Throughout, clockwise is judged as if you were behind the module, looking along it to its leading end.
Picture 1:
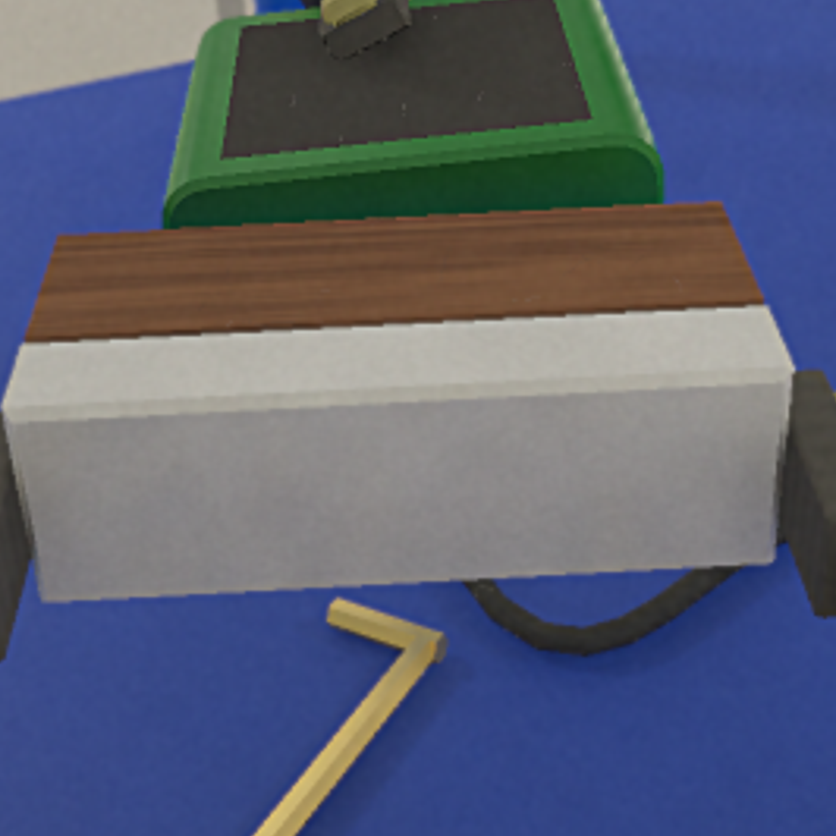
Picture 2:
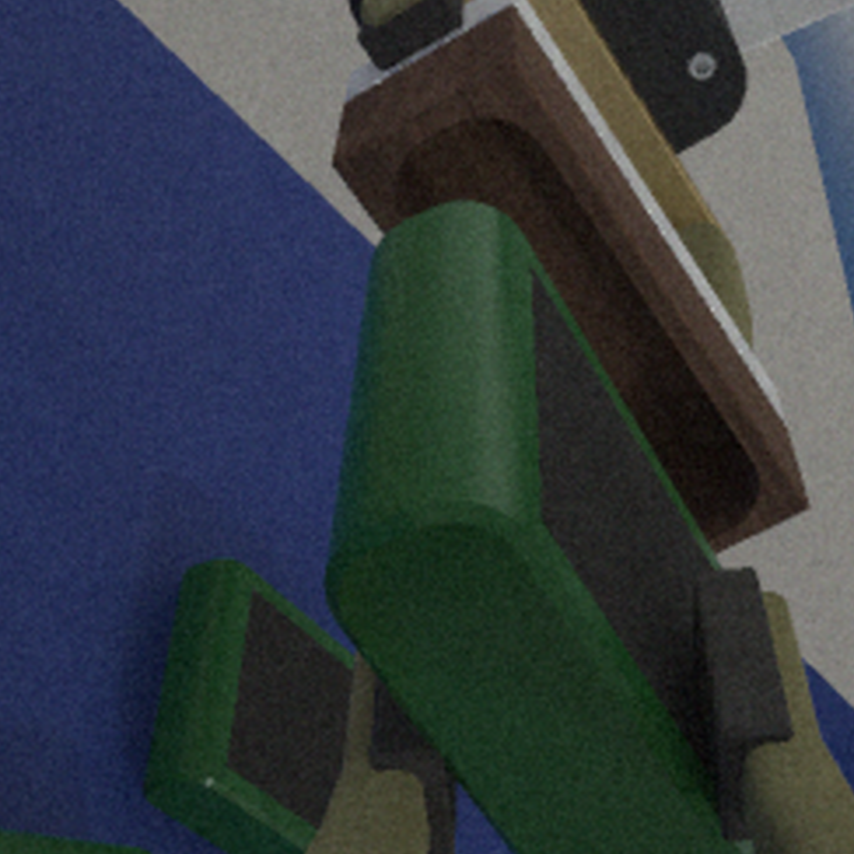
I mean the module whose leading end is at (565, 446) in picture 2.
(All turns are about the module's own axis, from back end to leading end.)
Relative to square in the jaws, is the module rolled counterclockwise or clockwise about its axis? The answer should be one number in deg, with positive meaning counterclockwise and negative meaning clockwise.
24

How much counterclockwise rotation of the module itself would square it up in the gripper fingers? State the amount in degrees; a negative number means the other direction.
-24
